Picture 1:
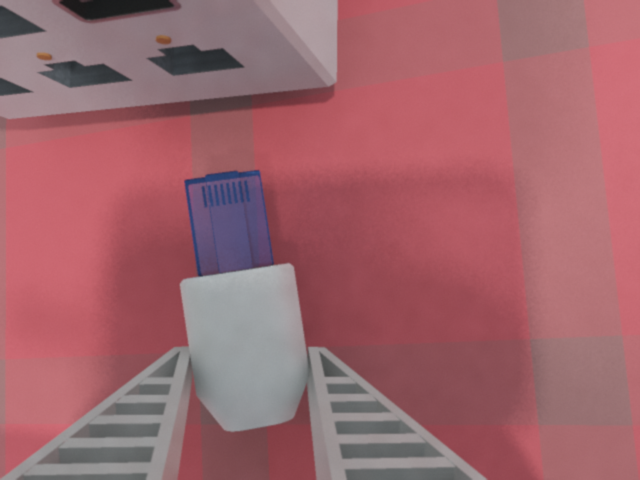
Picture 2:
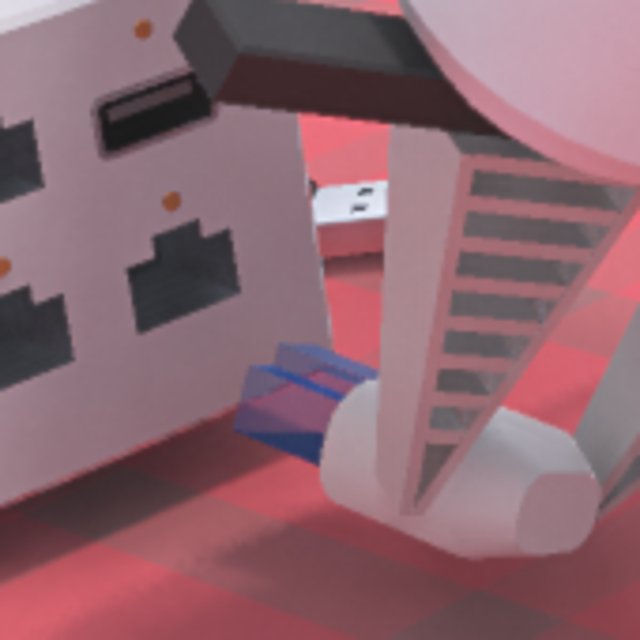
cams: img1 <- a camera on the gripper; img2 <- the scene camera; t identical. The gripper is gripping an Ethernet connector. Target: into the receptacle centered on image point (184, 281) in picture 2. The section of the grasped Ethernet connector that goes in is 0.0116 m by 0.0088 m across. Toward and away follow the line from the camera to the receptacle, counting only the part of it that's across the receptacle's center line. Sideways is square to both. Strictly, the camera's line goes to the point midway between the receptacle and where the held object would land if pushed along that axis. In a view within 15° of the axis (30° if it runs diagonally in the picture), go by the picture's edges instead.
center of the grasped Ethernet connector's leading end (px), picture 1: (223, 177)
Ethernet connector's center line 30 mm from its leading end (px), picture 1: (251, 365)
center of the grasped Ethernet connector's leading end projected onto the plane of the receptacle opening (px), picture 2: (198, 363)
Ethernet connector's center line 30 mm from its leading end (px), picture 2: (493, 485)
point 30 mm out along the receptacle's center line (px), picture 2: (351, 344)
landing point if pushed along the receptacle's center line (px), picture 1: (225, 84)
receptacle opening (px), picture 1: (196, 62)
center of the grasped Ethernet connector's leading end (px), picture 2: (281, 397)
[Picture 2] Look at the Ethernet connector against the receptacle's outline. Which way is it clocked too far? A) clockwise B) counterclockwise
A
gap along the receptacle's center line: 15 mm
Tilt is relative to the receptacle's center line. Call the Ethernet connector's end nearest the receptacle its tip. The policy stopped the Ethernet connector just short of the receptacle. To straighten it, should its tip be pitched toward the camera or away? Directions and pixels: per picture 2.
Its tip should be pitched away from the camera.
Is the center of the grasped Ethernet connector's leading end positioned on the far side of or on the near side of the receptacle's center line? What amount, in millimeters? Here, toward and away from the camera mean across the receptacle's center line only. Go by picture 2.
far side, 6 mm
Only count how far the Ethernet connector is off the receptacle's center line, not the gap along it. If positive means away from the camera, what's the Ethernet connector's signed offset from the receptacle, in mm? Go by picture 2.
+6 mm
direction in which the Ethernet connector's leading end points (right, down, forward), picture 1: [-0.15, -0.99, 0.02]
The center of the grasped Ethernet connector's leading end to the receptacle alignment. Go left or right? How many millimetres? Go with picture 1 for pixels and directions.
left, 4 mm
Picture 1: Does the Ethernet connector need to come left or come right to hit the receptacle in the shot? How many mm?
Left, 4 mm
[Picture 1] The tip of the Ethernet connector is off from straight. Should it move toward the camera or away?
away
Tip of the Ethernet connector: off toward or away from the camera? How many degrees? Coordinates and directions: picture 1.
Toward, 2°
